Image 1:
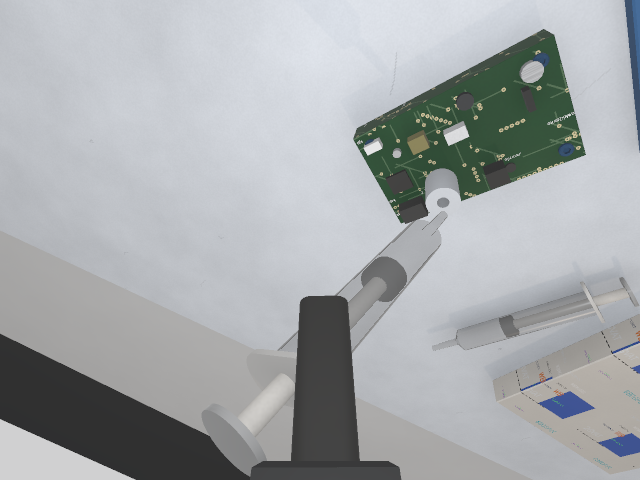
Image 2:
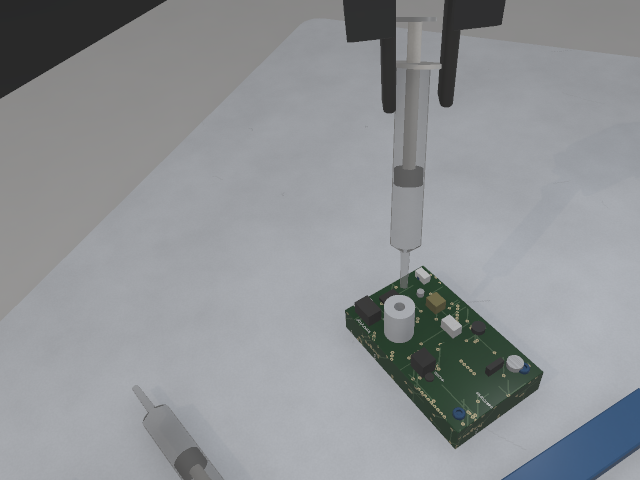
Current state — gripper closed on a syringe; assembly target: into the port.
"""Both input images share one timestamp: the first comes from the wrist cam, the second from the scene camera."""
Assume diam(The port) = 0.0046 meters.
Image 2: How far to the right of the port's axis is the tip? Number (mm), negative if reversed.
1

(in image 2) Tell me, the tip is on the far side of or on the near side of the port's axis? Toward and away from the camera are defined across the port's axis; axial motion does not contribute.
Far side

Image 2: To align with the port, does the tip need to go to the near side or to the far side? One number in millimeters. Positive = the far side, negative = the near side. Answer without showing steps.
-1

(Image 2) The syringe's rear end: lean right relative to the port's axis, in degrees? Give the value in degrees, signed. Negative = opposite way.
1

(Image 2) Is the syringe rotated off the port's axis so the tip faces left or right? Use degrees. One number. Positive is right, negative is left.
-1

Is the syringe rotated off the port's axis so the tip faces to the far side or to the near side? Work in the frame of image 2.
Near side
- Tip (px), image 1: [443, 214]
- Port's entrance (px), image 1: [443, 202]
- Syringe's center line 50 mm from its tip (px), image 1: [375, 287]
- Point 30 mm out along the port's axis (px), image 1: [447, 250]
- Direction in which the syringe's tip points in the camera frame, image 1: [0.59, -0.44, 0.68]
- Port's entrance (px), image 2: [399, 306]
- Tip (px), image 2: [403, 286]
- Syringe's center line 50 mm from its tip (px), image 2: [409, 164]
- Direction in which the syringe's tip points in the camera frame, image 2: [0.01, 0.94, 0.34]
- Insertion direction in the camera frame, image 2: [0.08, 0.72, 0.69]
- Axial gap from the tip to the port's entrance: 11 mm
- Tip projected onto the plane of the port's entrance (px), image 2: [403, 305]
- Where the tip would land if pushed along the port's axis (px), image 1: [442, 198]

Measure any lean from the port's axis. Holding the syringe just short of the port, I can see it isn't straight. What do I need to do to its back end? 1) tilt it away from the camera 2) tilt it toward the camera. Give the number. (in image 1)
1

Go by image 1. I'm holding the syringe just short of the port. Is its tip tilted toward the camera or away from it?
Away from the camera.

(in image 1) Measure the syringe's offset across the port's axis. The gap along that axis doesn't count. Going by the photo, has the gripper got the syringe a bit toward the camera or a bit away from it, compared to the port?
A bit toward the camera, 2 mm.

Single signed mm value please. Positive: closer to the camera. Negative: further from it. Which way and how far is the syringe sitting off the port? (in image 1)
2
